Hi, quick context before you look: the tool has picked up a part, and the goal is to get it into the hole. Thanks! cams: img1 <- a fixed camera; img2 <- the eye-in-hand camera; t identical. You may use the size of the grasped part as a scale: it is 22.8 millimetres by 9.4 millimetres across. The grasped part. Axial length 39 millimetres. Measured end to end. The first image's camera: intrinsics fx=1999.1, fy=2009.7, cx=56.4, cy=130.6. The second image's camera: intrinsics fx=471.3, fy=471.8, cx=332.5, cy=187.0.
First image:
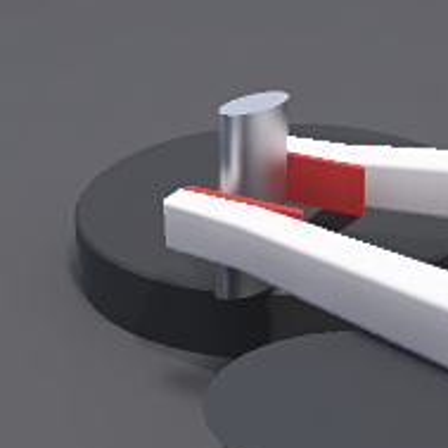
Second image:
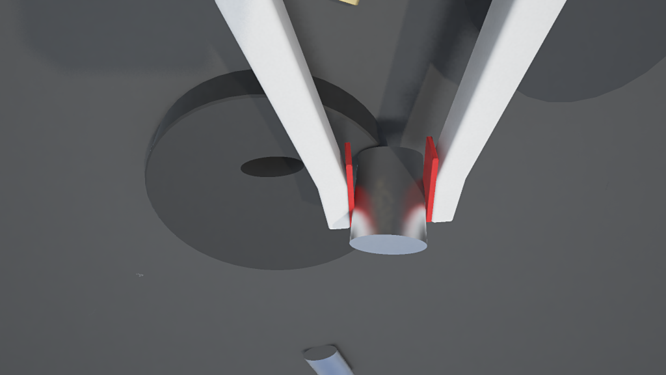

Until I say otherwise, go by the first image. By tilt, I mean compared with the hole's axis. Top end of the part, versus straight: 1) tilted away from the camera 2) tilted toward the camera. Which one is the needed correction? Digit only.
2
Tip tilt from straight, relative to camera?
6.8° toward the camera.
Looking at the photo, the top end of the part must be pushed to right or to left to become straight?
left
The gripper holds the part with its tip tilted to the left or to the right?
The tip is tilted to the left.
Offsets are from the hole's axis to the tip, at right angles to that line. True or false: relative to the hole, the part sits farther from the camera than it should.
False
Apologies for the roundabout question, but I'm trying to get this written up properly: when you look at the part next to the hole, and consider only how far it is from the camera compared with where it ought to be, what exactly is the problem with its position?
It's too close to the camera
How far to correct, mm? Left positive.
-19.2 mm
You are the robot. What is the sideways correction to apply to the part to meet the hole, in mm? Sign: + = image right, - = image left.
+19.2 mm
